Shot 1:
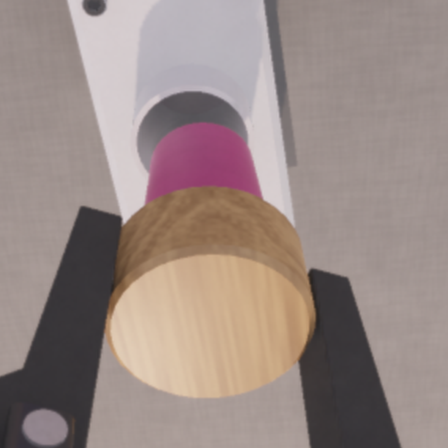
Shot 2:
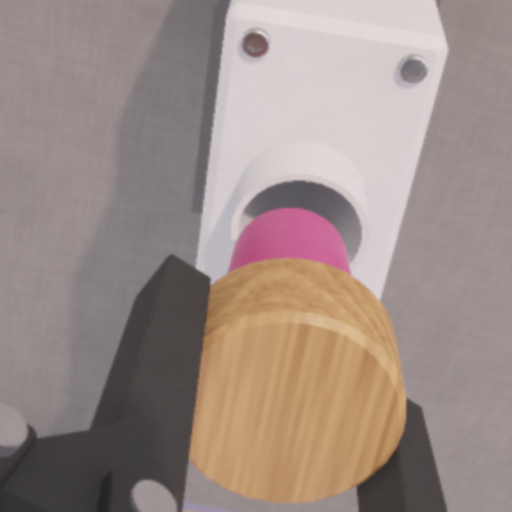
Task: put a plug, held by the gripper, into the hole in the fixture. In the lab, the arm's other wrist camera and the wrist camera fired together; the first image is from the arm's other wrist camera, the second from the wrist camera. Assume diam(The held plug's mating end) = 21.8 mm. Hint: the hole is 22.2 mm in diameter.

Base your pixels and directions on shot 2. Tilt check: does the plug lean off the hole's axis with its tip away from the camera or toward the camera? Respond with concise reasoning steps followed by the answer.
Tip at [289, 260]
30 mm back along its center line: [287, 360]
If it were straight, that would be at [281, 380]
The difference has a component of 19.7 px toward the camera
At about 5.33 px/mm, that's 19.7 / 5.33 = 3.7 mm
Its back end leans asin(3.7 / 30) = 7° that way, so its tip points away from the camera
Answer: Away
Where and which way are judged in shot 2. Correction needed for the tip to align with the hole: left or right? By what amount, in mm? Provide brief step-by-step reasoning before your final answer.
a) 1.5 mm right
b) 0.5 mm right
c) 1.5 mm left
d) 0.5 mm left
Tip at [289, 260], hole at [299, 234]
Gap along the axis ≈ 9.7 mm
Pushed straight in, it lands at [291, 229]
Its miss has a component of 8.4 px left
Scale that way ≈ 5.64 px/mm
Offset = 8.4 / 5.64 = 1.5 mm
Answer: a
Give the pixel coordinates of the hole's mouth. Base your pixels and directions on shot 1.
[192, 143]
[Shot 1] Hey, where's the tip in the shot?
[202, 167]
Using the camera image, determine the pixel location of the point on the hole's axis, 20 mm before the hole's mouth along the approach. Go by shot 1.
[193, 190]
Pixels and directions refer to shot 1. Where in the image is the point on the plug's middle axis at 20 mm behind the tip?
[205, 232]
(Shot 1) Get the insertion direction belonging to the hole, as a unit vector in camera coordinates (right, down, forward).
[-0.02, -0.47, 0.88]
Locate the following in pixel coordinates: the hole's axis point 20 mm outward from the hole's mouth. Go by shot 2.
[296, 302]
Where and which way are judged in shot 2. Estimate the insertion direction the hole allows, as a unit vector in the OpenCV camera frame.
[0.04, -0.58, 0.81]
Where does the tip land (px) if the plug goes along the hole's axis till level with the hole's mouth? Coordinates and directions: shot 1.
[201, 145]
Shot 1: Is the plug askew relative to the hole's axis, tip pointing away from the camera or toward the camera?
Toward
